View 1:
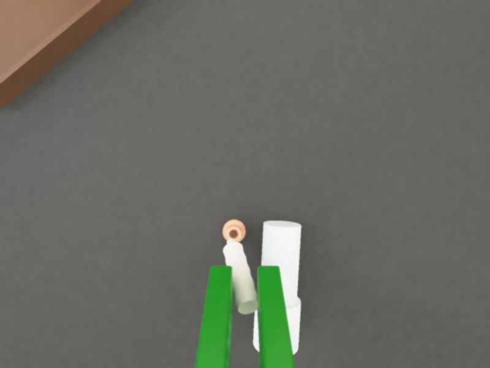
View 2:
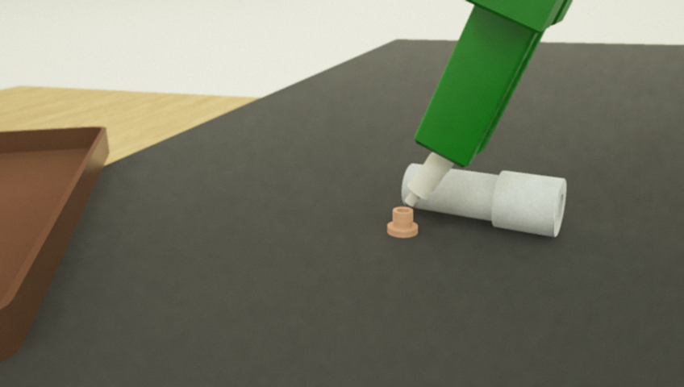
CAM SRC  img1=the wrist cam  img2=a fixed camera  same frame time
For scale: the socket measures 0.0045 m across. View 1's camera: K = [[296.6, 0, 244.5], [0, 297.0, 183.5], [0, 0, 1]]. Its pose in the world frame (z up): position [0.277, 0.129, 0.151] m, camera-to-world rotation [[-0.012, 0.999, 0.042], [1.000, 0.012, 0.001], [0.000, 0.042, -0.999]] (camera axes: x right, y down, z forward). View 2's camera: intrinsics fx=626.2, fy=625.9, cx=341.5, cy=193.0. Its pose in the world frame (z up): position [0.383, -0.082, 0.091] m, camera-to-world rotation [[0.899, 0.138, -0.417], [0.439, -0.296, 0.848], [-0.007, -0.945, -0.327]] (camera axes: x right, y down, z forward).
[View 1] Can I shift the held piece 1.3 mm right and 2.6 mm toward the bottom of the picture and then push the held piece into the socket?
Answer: No. That move goes the wrong way. Tilt the held piece's rear end 14° left and 31° toward the top of the picture, pivoting on its leading end. Move the held piece 1.3 mm right and 2.6 mm toward the top of the picture. Then guide it straight in.
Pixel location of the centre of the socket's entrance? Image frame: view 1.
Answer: (233, 234)
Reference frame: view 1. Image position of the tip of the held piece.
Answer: (230, 241)
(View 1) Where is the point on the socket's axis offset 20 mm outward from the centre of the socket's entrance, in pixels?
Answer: (231, 244)
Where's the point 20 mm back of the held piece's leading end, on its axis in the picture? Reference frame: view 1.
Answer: (240, 275)
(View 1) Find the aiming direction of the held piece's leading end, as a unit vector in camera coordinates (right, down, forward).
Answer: [-0.23, -0.55, 0.80]
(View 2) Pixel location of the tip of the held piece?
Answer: (408, 203)
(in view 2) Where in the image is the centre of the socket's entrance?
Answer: (403, 210)
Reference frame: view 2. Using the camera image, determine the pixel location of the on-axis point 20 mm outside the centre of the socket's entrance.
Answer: (404, 158)
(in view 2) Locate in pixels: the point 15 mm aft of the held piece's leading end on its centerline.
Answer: (433, 171)
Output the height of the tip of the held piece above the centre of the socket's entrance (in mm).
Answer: 3.5
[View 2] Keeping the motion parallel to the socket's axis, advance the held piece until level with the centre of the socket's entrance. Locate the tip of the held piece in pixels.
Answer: (408, 212)
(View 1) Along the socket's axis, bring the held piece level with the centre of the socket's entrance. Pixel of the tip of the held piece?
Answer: (231, 239)
